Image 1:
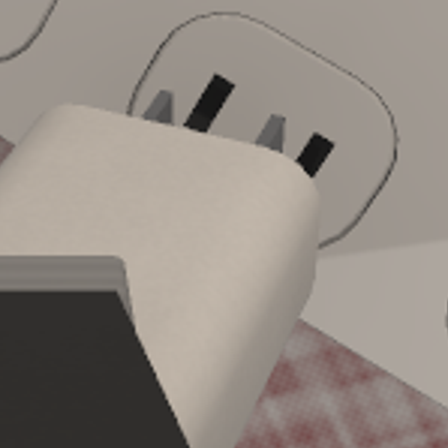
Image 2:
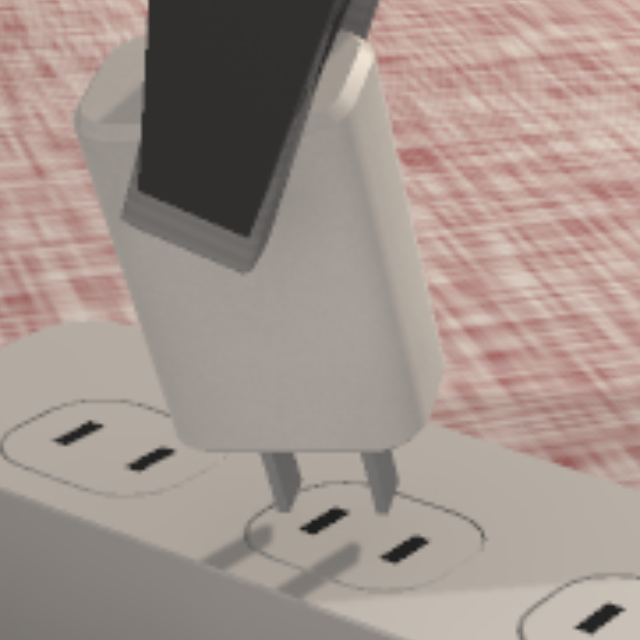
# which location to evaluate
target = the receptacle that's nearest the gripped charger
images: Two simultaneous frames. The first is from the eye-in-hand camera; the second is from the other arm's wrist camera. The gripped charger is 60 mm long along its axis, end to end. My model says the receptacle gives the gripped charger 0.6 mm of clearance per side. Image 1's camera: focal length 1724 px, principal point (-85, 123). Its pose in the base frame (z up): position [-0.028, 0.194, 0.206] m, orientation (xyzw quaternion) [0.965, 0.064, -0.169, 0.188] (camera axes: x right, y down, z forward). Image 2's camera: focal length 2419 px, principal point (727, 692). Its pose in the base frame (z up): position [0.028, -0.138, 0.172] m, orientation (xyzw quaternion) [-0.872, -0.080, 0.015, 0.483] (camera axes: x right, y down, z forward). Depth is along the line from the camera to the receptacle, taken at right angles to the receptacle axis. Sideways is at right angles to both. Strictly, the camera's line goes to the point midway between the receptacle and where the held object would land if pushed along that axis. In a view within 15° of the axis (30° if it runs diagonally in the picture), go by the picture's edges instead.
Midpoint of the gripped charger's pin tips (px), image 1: (221, 124)
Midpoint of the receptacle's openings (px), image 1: (258, 134)
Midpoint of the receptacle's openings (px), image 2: (364, 534)
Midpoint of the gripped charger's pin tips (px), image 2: (339, 499)
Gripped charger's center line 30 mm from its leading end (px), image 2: (284, 303)
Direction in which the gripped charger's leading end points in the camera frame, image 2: [0.10, 0.70, 0.70]
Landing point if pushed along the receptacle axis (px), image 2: (340, 525)
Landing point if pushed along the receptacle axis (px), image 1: (228, 113)
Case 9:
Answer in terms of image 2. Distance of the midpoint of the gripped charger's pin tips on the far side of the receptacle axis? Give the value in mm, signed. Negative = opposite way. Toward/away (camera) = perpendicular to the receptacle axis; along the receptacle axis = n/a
2.8
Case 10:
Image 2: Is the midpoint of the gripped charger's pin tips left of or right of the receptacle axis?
Left
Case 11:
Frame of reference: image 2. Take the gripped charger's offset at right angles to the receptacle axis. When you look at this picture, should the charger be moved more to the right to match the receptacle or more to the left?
right
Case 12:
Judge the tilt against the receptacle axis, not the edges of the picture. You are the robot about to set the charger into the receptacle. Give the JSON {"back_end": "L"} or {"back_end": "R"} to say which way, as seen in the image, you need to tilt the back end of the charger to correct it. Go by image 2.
{"back_end": "R"}
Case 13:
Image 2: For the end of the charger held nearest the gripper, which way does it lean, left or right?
left
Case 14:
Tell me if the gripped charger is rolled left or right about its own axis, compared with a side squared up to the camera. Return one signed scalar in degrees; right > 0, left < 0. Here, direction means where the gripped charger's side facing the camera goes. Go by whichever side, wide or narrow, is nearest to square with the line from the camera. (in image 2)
-23
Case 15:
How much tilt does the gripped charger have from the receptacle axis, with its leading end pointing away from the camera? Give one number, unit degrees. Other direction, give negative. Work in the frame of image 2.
11
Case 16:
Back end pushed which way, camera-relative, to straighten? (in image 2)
Away from the camera.
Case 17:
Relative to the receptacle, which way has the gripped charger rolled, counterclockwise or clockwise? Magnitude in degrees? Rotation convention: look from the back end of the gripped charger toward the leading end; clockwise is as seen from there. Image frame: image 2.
Counterclockwise, 23°
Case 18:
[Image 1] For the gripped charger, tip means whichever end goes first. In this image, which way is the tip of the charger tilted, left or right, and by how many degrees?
Right, 2 degrees
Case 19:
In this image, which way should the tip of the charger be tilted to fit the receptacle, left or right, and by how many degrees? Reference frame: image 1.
Left, 2 degrees
